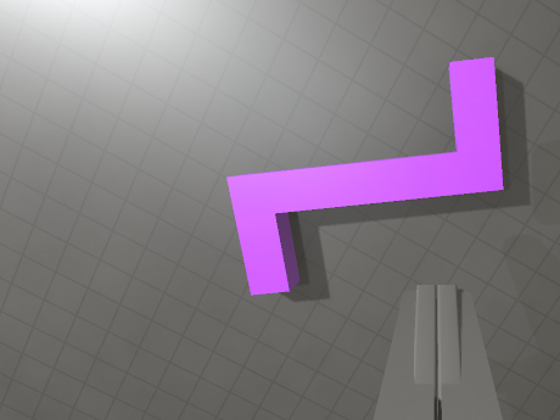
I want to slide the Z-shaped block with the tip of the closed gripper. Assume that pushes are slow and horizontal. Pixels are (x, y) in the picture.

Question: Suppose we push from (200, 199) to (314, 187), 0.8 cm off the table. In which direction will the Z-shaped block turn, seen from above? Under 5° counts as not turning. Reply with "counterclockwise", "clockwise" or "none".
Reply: none
